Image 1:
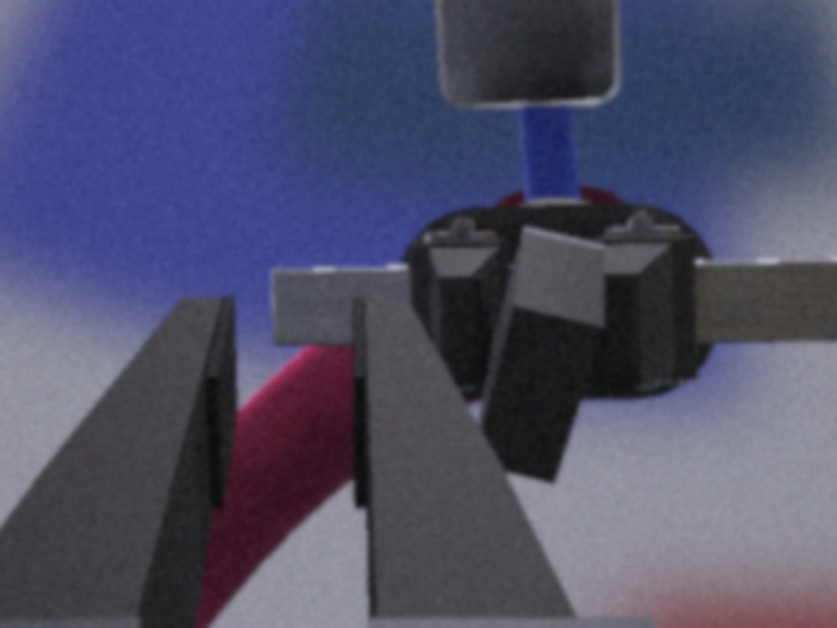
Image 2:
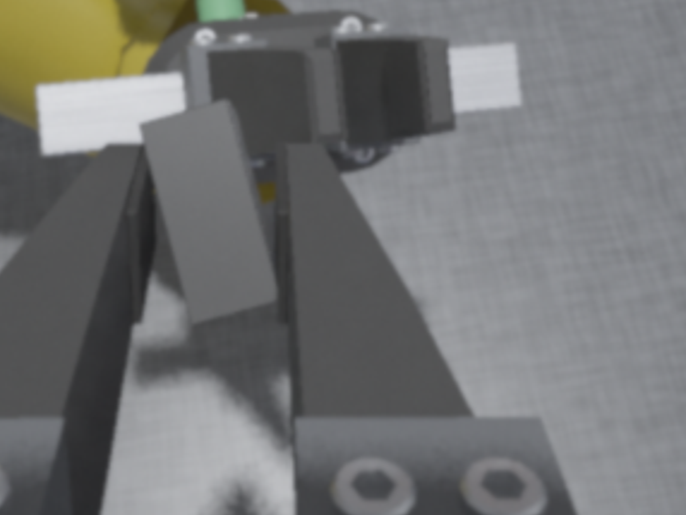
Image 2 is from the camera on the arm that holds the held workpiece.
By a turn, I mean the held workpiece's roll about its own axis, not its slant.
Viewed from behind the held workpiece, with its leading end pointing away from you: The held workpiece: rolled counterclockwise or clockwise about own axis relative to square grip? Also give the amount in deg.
Counterclockwise, 16 deg
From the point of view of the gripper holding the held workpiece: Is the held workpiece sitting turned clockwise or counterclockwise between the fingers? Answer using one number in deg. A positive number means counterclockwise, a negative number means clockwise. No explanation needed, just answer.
16
